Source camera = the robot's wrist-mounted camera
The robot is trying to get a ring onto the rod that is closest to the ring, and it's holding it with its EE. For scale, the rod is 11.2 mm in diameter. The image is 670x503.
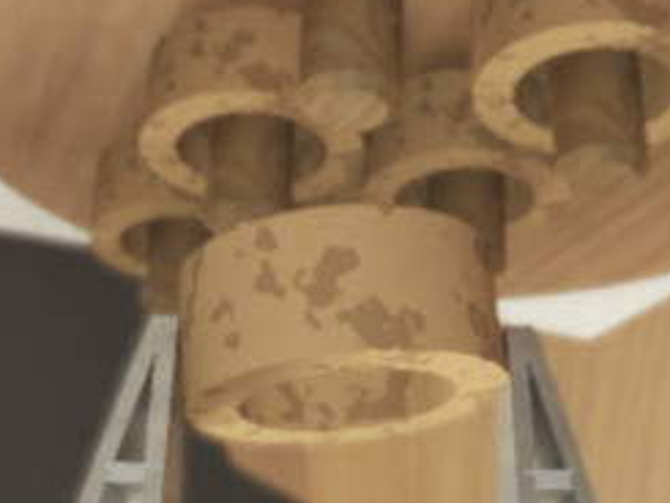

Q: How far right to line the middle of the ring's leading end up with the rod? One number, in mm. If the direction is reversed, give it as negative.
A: 1.0

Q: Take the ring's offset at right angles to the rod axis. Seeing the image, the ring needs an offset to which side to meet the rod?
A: The right

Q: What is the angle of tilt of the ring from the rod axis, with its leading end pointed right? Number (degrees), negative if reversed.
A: -7

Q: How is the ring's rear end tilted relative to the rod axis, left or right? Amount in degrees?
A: right, 7°

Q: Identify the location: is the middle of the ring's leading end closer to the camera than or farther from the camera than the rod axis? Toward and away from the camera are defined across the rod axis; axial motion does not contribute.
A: closer

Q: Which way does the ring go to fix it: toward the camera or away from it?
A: Away from the camera, 2.0 mm.
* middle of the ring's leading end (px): (334, 270)
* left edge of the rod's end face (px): (310, 110)
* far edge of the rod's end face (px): (348, 131)
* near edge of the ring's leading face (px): (335, 203)
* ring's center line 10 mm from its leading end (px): (344, 371)
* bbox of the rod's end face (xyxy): [310, 90, 388, 131]
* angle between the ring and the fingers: 7°
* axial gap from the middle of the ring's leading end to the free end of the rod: 19.1 mm
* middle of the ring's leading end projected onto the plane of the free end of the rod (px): (339, 100)
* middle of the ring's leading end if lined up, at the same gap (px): (344, 279)
